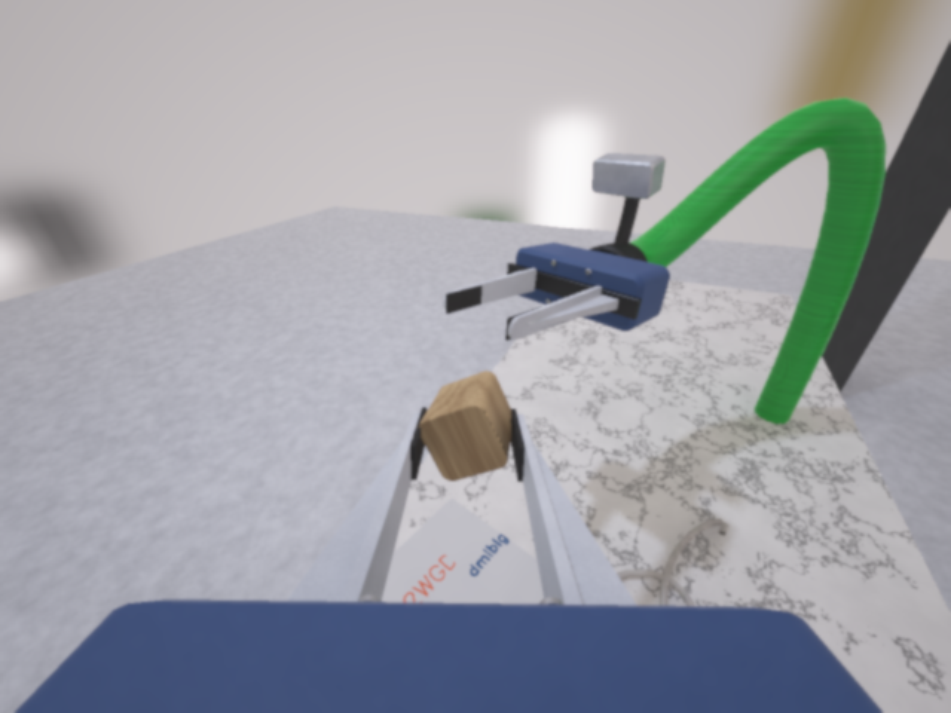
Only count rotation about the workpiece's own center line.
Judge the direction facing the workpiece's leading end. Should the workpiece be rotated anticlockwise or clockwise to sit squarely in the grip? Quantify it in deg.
anticlockwise, 25°
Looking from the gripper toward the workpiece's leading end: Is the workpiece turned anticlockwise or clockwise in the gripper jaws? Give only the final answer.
anticlockwise
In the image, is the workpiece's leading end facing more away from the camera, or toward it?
away
